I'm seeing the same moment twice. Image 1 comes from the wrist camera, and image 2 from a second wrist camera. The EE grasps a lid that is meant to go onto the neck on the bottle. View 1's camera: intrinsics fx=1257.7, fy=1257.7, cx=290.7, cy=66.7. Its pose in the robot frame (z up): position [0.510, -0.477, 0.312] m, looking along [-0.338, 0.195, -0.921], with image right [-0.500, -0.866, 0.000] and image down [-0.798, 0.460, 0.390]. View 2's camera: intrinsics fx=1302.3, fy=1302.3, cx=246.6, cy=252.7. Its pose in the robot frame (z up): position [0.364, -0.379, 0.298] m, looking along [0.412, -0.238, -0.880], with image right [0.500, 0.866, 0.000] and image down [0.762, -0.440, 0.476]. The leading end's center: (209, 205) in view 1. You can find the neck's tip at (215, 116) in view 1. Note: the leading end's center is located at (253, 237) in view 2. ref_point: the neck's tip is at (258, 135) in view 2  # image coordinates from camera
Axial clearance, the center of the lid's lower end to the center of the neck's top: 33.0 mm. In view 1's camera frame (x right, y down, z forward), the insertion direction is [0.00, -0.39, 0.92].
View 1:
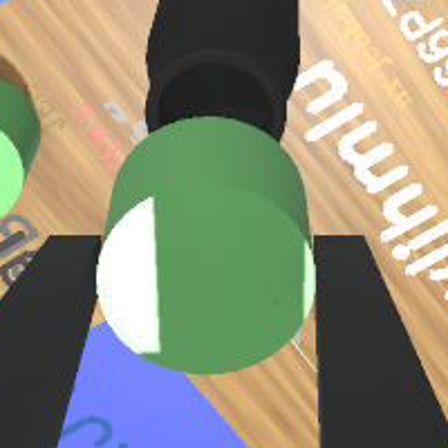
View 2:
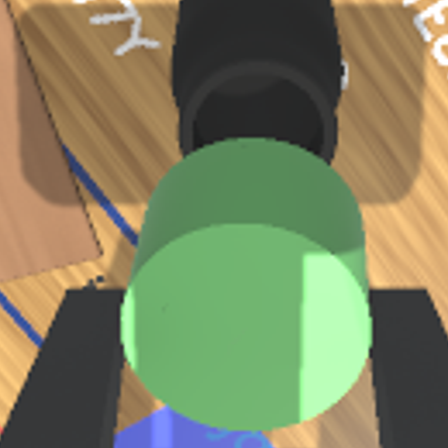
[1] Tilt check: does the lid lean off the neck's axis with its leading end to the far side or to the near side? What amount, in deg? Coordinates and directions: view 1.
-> far side, 2°
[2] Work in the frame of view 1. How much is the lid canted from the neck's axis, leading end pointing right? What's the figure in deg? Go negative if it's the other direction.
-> -2
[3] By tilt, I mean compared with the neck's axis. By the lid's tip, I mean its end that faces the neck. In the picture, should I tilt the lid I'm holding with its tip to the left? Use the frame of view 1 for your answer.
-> No
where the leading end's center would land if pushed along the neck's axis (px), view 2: (252, 138)
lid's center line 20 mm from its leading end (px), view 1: (206, 272)
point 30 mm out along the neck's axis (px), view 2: (259, 223)
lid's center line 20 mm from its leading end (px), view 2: (246, 319)
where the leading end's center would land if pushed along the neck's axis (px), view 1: (220, 113)
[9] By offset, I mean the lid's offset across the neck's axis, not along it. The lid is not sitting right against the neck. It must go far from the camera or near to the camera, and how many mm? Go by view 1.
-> Far from the camera, by 0.7 mm.
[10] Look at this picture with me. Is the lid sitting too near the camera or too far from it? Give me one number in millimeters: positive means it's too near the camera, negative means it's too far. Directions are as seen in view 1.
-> +0.7 mm
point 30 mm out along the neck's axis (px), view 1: (204, 199)
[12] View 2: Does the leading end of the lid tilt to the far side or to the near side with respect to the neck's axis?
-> near side
